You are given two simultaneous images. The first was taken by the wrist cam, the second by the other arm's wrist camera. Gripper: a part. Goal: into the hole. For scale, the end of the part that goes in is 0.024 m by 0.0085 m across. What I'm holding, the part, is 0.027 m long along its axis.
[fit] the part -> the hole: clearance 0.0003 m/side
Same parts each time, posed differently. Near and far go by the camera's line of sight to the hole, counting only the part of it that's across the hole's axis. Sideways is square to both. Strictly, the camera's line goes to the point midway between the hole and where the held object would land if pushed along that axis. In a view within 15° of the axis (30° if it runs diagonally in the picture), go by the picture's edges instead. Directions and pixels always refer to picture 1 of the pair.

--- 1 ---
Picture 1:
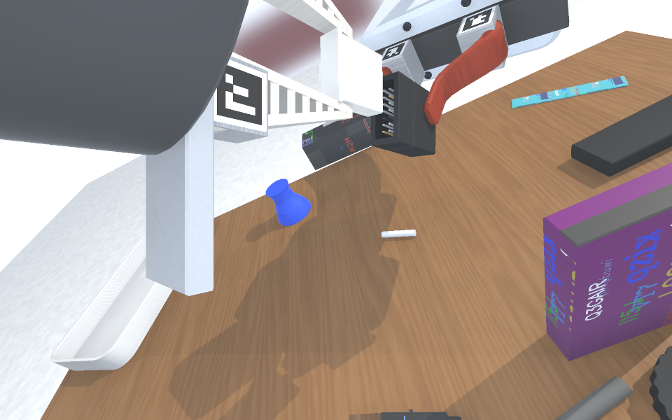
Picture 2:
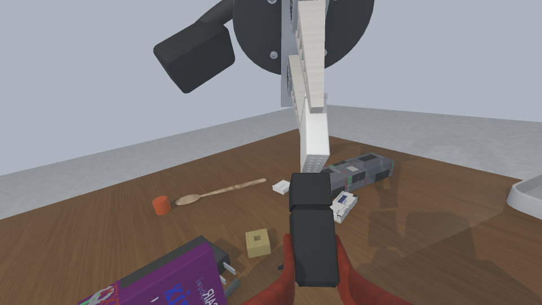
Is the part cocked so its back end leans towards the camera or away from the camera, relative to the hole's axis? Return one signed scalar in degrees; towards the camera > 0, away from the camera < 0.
-0.4
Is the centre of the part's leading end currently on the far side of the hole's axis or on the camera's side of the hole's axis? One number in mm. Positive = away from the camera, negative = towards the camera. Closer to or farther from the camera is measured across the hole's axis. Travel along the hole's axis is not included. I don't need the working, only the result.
+6.6
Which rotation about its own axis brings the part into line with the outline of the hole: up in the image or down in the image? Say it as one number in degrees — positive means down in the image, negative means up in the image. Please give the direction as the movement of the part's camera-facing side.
0.0
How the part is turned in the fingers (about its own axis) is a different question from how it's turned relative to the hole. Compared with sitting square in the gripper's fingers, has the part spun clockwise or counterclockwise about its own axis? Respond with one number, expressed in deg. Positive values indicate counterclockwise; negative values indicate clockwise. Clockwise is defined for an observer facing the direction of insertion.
0.0
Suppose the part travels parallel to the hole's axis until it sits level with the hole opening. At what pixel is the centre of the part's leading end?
(380, 90)

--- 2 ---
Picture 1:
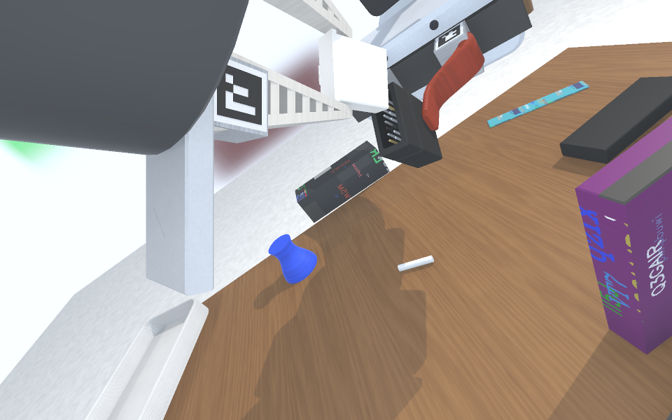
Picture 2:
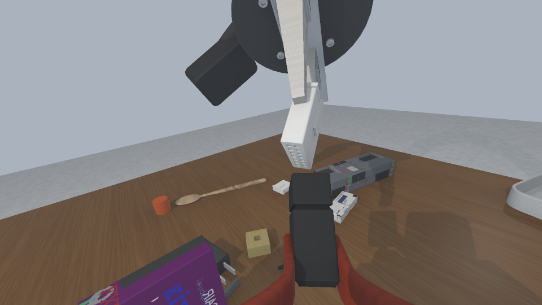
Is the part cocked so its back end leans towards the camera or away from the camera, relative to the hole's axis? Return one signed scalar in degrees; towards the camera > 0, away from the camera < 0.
-7.9
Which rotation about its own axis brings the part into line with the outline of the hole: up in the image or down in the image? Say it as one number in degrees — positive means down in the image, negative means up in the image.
-15.6
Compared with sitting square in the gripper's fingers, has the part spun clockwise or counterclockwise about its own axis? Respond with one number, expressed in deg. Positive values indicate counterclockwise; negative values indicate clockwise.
0.0
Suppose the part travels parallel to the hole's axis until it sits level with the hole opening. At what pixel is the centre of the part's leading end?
(389, 88)

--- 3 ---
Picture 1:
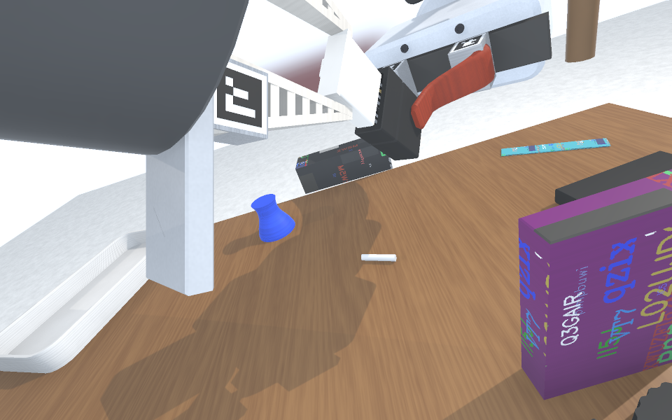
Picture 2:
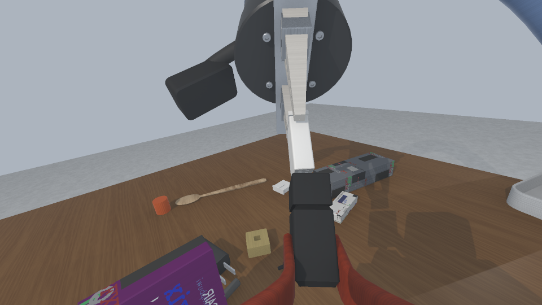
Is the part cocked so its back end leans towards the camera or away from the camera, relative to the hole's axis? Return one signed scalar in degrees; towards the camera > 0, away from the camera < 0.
+2.1
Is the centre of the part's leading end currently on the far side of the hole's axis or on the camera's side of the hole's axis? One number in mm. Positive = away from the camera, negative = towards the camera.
-2.9
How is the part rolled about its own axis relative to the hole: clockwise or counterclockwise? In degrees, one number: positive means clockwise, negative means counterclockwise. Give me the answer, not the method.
0.0
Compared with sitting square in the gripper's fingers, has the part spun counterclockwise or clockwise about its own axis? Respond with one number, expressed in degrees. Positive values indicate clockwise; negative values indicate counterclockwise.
+0.9
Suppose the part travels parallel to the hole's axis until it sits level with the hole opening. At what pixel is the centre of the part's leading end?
(373, 105)

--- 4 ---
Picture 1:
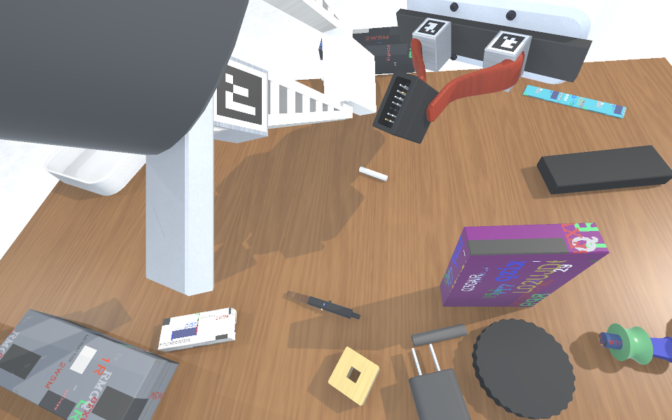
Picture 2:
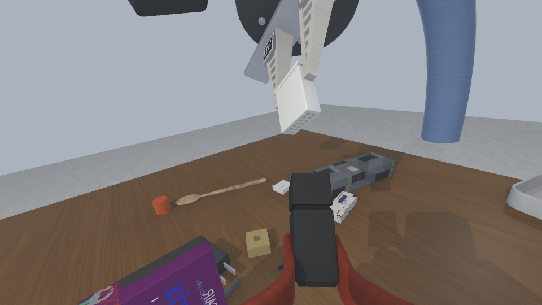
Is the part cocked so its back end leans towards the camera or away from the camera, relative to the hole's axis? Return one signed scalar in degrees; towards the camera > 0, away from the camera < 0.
+6.9
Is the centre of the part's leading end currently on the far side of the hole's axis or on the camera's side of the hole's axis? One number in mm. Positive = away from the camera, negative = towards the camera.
-1.6
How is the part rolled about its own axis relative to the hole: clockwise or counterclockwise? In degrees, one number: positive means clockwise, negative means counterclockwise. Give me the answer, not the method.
-28.2
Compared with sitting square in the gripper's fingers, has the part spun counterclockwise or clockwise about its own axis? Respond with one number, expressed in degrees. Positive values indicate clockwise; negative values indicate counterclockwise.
-0.3
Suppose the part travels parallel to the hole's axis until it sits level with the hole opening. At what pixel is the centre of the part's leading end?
(397, 102)

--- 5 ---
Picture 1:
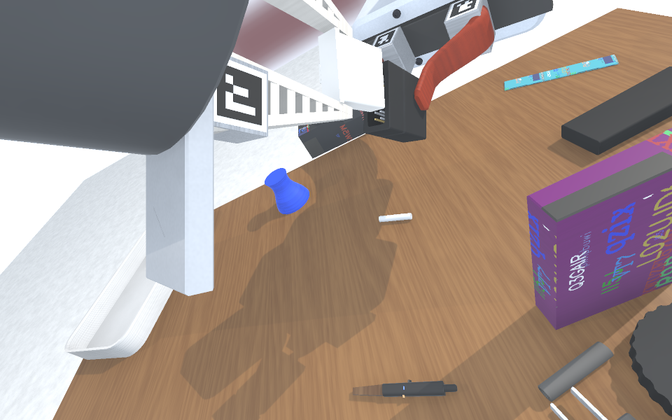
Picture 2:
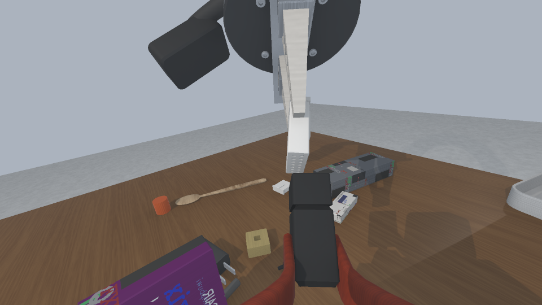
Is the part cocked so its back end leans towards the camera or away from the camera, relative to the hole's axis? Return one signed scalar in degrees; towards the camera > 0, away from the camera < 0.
-1.1
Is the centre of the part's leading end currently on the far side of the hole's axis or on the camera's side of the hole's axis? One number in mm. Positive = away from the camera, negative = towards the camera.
-1.7
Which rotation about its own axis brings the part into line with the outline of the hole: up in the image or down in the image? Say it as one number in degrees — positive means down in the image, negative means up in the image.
0.0
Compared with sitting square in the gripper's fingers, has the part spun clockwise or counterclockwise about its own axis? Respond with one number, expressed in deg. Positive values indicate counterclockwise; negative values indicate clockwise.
-0.3
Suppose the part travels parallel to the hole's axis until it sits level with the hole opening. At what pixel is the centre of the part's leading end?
(384, 85)
